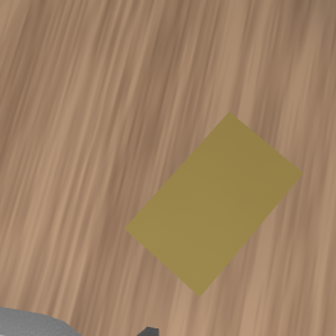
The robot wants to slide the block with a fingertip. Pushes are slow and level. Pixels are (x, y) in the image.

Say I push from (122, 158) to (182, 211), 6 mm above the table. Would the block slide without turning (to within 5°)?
No.
